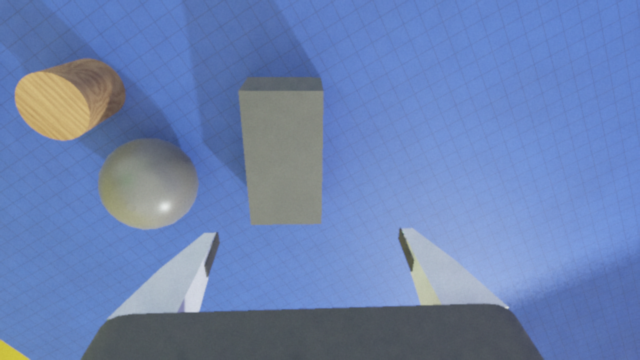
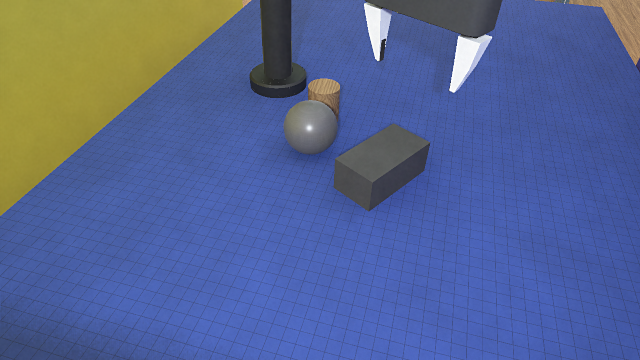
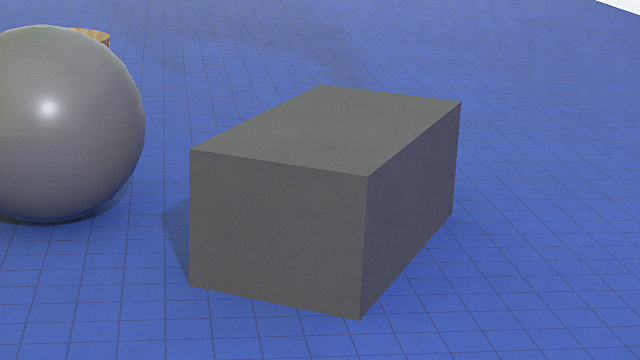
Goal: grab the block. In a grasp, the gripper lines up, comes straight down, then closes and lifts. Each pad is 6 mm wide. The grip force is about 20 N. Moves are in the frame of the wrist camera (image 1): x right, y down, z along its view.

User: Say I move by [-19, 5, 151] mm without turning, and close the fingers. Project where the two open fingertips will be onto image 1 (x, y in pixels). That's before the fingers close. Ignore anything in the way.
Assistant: [245, 215] and [339, 213]

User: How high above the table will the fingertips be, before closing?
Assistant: 10 mm

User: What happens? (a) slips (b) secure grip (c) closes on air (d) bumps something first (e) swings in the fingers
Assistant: c
